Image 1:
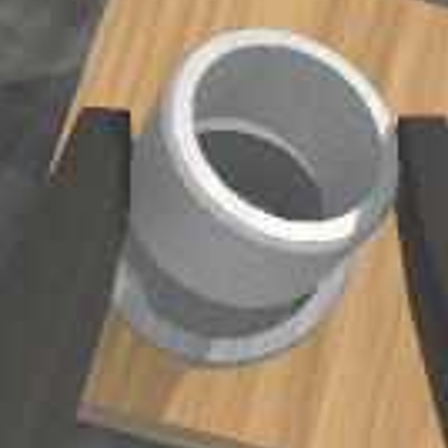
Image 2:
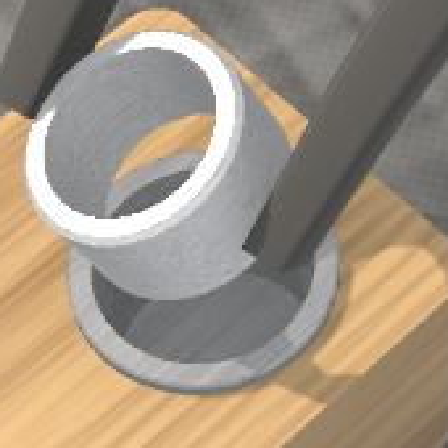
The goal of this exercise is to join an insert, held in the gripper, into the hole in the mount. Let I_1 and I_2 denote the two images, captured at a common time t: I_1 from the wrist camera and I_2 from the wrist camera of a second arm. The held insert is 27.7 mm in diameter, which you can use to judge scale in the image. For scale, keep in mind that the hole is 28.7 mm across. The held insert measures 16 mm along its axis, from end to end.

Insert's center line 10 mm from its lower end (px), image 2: (150, 155)
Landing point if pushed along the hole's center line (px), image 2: (201, 262)
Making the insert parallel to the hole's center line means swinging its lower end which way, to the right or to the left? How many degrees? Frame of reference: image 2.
Left, 19°
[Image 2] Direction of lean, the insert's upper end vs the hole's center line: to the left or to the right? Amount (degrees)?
Left, 19°
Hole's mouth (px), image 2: (202, 263)
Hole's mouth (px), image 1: (225, 231)
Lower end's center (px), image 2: (187, 194)
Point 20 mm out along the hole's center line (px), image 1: (240, 189)
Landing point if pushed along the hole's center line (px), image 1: (226, 231)
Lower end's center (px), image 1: (238, 197)
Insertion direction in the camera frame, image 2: [0.07, 0.49, 0.87]
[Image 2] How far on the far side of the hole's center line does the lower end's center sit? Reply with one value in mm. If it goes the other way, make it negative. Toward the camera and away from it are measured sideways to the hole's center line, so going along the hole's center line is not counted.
0.1
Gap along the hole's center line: 16.5 mm
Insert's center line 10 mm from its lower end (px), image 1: (270, 156)
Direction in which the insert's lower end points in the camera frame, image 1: [-0.38, 0.46, 0.80]
